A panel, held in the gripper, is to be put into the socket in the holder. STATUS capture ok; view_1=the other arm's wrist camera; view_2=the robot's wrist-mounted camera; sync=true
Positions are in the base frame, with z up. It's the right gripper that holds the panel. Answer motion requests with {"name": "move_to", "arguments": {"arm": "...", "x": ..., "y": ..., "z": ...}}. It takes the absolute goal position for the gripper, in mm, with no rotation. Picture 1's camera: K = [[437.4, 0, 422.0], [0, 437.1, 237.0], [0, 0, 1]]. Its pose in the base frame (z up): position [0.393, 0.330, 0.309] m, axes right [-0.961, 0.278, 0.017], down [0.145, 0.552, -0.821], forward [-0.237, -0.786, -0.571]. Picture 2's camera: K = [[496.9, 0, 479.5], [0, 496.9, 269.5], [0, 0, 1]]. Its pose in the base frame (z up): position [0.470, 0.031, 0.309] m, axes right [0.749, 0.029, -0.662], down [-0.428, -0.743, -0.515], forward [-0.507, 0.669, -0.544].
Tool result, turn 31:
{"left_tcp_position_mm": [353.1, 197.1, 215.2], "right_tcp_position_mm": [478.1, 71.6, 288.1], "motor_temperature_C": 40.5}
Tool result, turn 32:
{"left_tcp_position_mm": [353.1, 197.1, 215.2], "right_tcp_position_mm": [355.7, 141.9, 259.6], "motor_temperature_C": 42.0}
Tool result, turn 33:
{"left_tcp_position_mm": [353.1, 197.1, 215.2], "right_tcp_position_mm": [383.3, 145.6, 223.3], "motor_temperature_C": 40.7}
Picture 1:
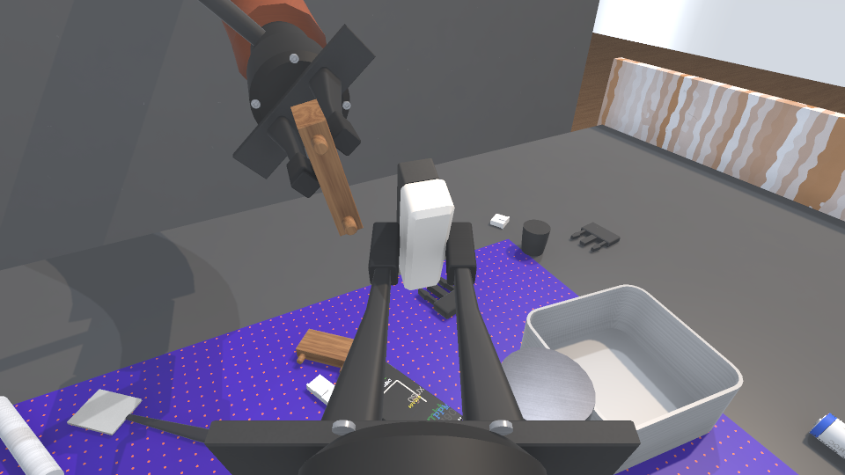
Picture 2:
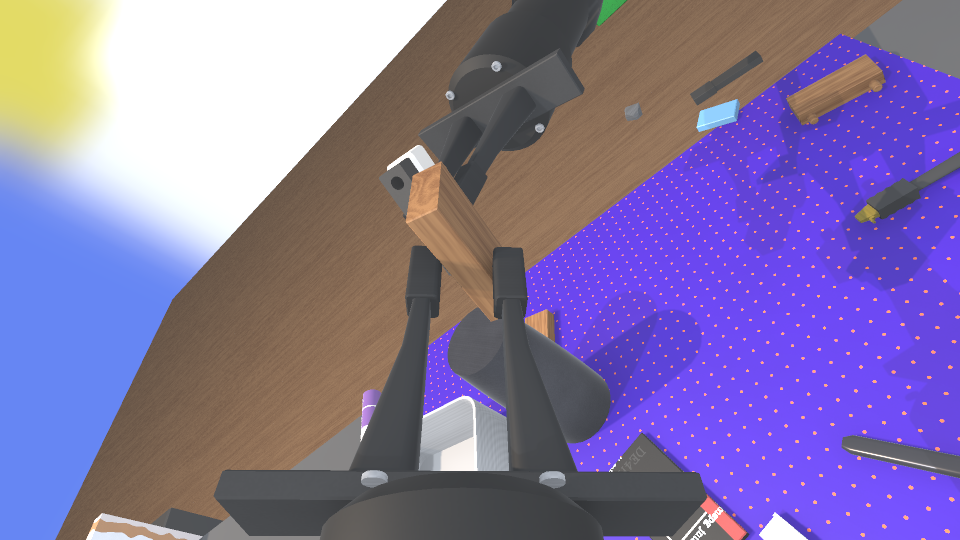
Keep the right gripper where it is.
{"name": "move_to", "arguments": {"arm": "right", "x": 383.3, "y": 145.6, "z": 223.3}}
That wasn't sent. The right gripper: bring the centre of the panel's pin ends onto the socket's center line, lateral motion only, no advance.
{"name": "move_to", "arguments": {"arm": "right", "x": 355.9, "y": 146.8, "z": 226.2}}
